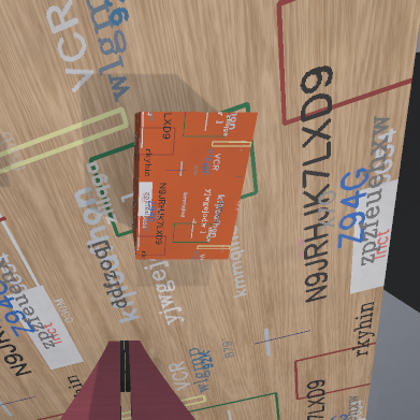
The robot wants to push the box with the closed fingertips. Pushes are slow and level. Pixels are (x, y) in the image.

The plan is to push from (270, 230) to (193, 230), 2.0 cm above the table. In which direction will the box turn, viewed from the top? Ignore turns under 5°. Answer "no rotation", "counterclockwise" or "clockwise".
clockwise
